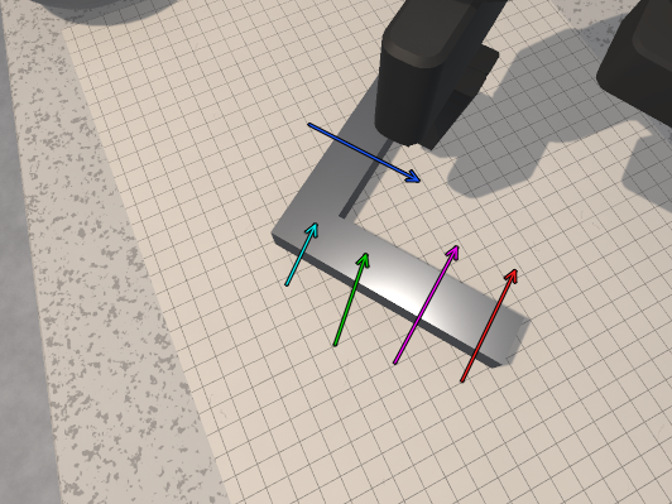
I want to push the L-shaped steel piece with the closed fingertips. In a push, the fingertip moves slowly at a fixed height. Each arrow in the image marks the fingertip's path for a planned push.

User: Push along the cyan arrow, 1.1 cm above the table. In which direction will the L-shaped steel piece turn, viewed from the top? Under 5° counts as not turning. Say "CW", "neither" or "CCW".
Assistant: CW
